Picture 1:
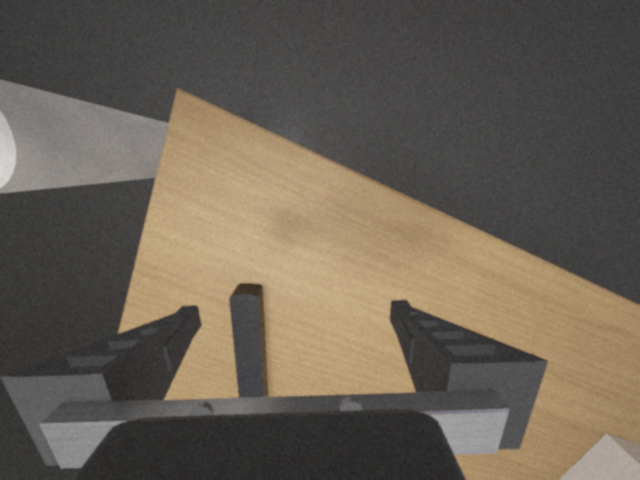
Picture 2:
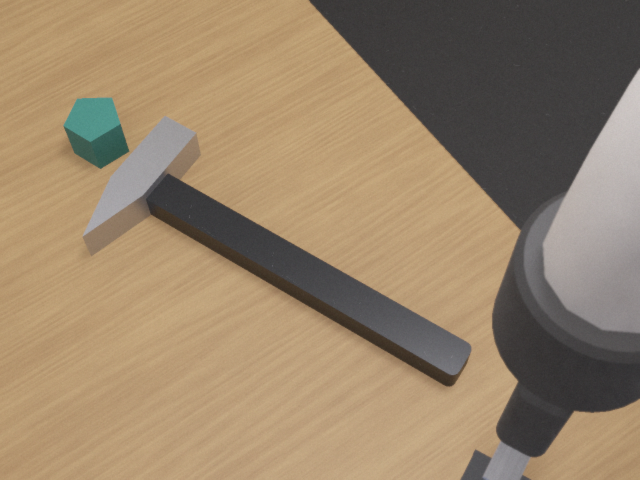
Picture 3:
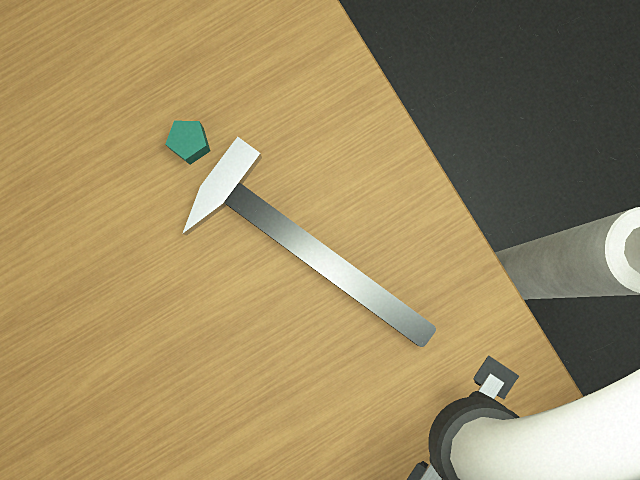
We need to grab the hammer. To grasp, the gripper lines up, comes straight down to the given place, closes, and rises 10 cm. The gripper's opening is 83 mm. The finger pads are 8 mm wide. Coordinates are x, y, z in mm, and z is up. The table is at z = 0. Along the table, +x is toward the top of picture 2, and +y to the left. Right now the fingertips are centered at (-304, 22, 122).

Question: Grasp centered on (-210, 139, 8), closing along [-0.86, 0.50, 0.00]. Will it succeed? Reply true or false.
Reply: false
